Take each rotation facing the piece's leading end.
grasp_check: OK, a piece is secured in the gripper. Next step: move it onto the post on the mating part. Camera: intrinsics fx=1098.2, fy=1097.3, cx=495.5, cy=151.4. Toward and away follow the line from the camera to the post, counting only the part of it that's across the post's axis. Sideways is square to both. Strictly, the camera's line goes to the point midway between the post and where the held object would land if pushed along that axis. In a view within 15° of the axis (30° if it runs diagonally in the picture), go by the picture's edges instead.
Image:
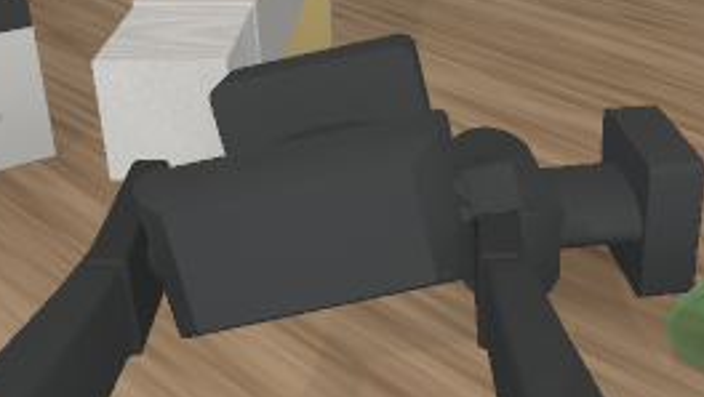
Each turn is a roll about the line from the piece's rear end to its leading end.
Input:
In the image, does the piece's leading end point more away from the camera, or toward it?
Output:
Away
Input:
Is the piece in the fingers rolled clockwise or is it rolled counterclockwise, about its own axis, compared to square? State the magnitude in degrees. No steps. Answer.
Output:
12.3° clockwise
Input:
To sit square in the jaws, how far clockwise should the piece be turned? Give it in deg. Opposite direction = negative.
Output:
-12.3
